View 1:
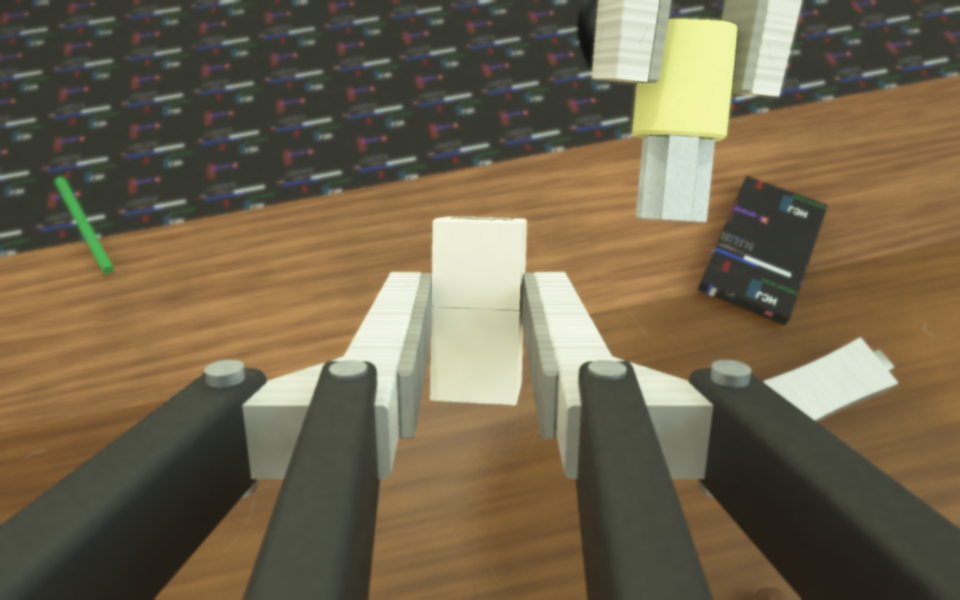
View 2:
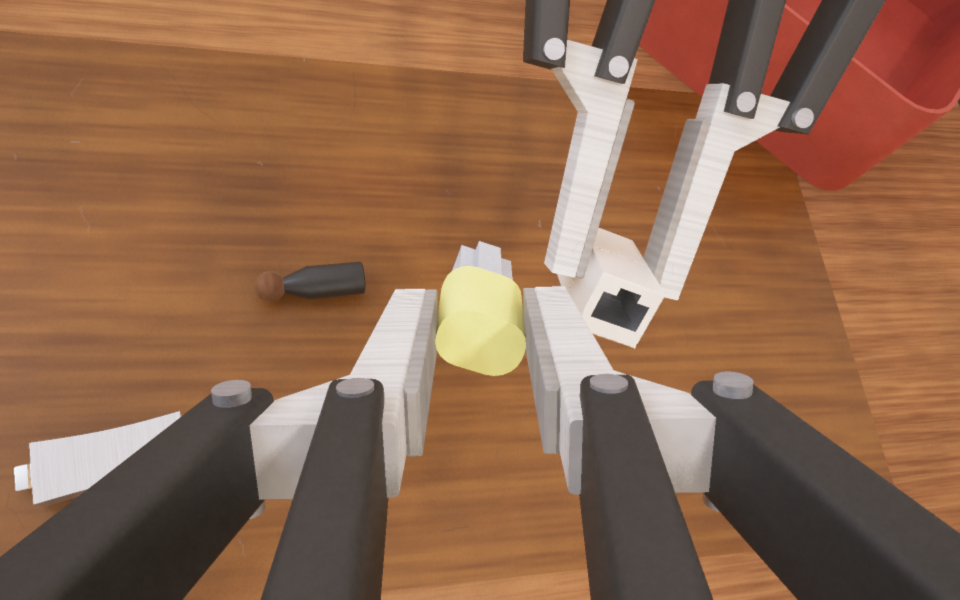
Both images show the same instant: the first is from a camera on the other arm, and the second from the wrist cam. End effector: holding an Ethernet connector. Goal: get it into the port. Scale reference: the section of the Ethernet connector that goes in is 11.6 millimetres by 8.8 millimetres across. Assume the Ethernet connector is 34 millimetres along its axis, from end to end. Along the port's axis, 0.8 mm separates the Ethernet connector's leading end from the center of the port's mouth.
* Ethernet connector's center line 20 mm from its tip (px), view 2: (481, 306)
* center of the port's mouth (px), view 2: (620, 312)
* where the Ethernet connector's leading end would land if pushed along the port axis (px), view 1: (669, 224)
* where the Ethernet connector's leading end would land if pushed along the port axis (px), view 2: (481, 264)
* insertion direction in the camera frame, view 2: [-0.03, -0.44, 0.90]
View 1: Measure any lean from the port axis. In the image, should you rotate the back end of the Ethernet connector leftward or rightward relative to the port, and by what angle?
Leftward, 2°
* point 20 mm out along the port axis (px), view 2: (640, 357)
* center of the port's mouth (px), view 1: (482, 219)
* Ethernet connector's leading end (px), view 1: (669, 220)
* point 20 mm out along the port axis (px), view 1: (485, 111)
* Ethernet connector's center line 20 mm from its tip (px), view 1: (680, 110)
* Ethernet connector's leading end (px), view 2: (481, 265)
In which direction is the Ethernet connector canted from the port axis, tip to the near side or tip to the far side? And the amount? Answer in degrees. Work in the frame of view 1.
1 deg to the near side
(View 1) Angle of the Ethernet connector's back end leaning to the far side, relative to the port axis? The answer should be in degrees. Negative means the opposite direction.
+1
